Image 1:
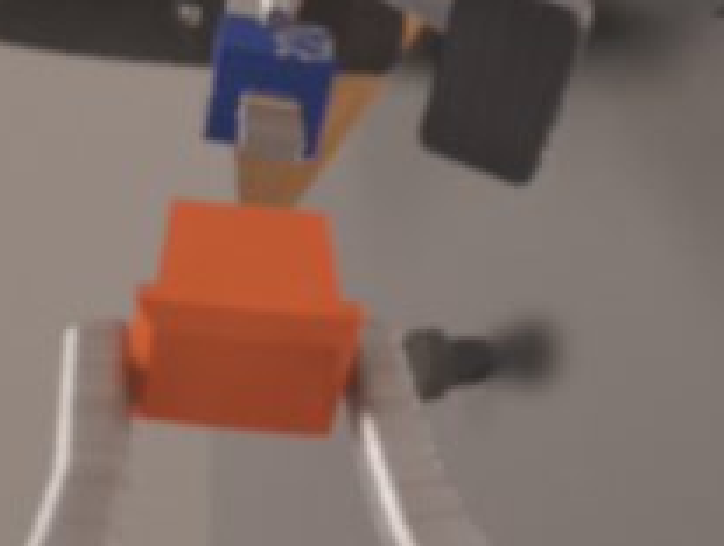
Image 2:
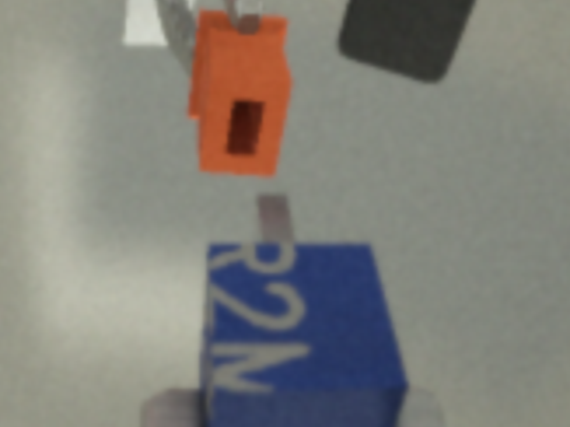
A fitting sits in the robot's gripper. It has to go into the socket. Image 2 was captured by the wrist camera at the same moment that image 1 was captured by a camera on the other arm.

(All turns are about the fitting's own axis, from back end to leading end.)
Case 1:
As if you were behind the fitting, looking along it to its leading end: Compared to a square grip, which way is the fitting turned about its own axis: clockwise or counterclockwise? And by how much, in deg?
0 deg
